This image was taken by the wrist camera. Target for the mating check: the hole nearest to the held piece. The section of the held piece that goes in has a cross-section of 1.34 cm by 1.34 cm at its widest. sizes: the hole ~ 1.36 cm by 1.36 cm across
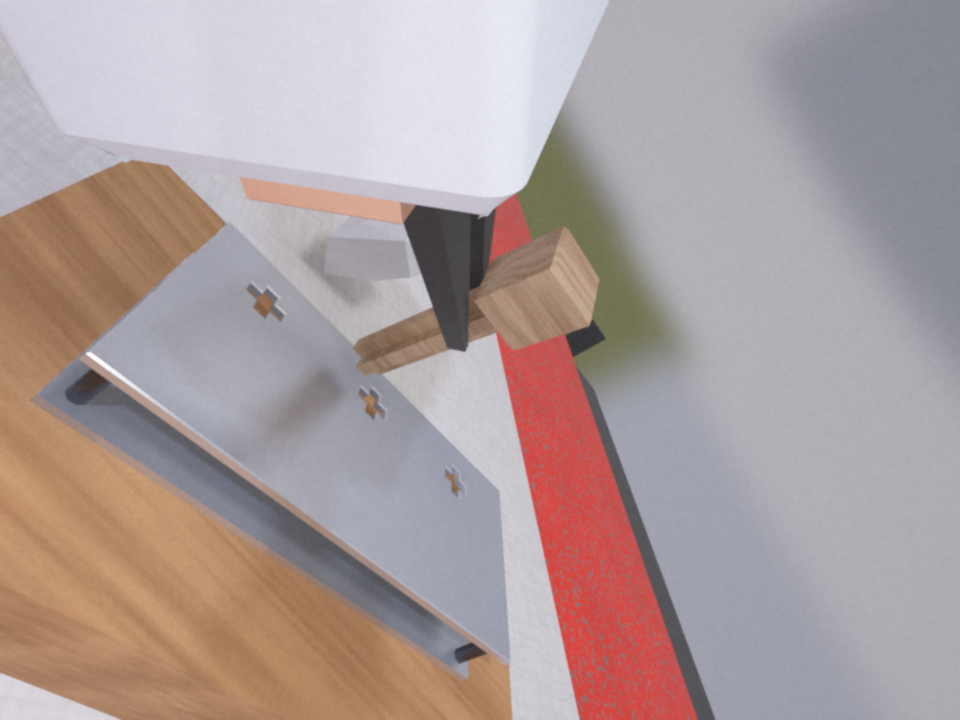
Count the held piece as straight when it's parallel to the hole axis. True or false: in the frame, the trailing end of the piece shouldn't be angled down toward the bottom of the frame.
True

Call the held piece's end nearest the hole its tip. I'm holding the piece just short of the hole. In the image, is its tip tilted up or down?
Up

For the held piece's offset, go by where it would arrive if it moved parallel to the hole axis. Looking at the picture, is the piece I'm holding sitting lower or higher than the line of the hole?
higher

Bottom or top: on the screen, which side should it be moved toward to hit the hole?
bottom

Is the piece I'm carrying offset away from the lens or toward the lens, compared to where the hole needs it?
It's offset toward the lens.

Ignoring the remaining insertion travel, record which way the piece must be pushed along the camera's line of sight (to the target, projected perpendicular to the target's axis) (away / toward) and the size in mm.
Away, 1.1 mm

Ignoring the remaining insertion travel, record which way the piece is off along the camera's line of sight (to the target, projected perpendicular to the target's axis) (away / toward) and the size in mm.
Toward, 1.1 mm

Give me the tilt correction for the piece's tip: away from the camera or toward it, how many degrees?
Toward the camera, 19.2°

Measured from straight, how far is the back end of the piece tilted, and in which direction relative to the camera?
19.2°, toward the camera
